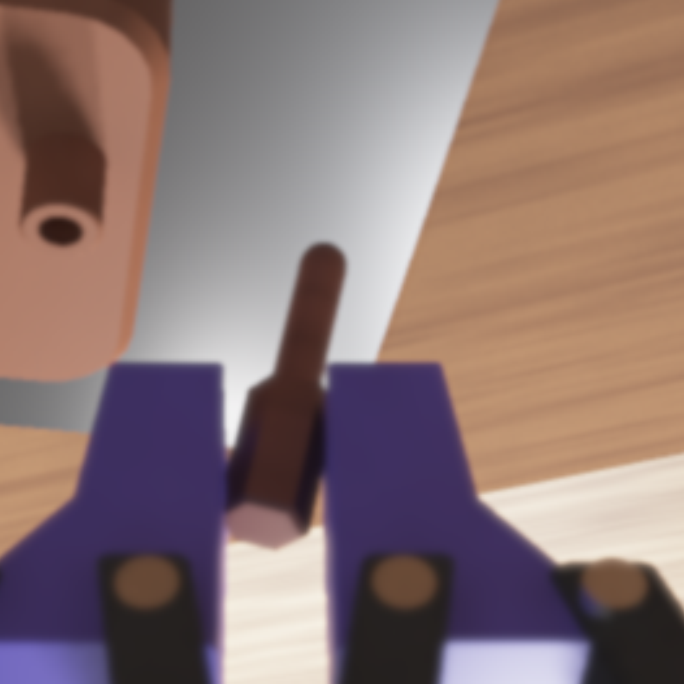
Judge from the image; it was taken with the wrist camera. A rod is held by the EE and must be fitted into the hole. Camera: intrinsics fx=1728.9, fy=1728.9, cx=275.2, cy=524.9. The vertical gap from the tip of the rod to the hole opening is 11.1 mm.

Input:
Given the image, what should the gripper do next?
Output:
Swing the rod's tail end 11 deg right, pivoting on its tip. Move the rod 25.5 mm left and 12.0 mm to the far side. Then slide it straight in.
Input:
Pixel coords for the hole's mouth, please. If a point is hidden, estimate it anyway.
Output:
(60, 231)
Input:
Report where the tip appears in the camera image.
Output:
(327, 248)
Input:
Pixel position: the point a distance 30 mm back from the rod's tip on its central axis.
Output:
(264, 516)
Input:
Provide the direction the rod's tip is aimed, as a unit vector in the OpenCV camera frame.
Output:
[0.19, -0.82, 0.54]
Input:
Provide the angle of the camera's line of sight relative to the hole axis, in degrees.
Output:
49 deg
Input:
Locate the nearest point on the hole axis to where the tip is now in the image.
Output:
(53, 319)
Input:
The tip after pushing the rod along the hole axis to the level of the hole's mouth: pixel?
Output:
(325, 158)
